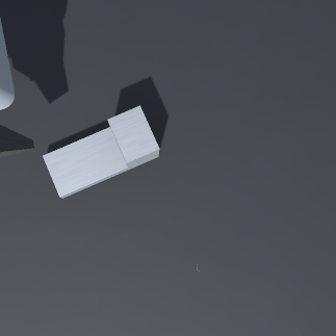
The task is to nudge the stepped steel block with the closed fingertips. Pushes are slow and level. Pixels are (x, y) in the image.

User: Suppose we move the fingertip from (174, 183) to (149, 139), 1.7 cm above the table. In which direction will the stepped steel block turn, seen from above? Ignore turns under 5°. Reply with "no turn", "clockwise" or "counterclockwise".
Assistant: counterclockwise

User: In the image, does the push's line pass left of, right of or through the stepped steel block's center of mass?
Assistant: Right of it

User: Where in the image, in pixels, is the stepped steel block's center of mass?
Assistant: (113, 149)

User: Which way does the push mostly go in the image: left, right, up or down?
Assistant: up
